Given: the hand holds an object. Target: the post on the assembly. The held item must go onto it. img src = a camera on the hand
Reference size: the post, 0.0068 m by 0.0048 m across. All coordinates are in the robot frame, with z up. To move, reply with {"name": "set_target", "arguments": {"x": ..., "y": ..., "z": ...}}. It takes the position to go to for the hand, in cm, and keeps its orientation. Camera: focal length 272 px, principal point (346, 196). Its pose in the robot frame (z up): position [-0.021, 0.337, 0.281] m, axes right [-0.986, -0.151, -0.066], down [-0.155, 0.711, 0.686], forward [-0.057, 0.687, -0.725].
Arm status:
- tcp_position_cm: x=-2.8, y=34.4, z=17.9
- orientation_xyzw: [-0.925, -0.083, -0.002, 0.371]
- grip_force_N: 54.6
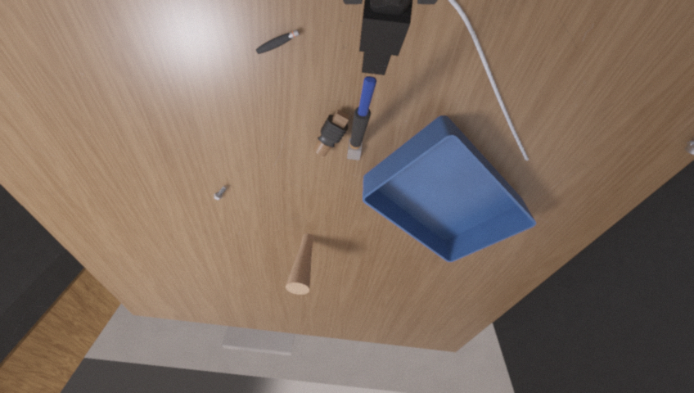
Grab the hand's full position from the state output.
x=-2.8, y=34.4, z=17.9
